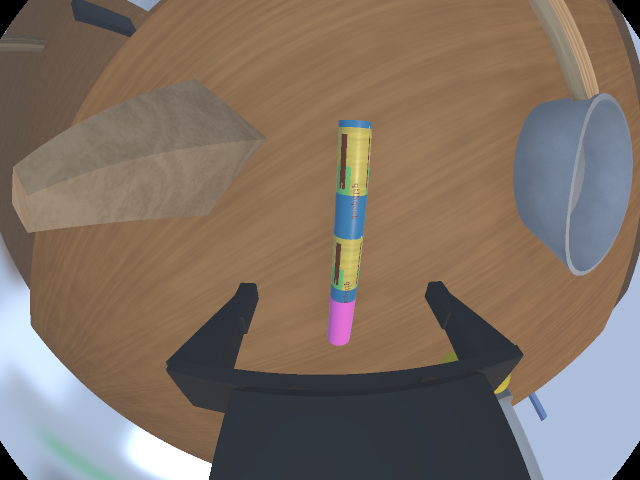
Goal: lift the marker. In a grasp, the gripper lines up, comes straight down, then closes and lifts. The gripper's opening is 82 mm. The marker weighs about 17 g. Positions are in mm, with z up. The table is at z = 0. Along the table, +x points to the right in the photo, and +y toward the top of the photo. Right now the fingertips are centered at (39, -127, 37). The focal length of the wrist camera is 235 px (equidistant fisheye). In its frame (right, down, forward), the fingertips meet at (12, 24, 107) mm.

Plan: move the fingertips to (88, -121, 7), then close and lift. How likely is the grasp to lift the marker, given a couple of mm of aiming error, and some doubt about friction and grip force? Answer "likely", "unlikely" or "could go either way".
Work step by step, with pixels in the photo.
Open fingertips: (353, 250) and (474, 249)
Their height above the table: 7 mm
Way in: a finger hits the marker at (349, 250).
Answer: unlikely
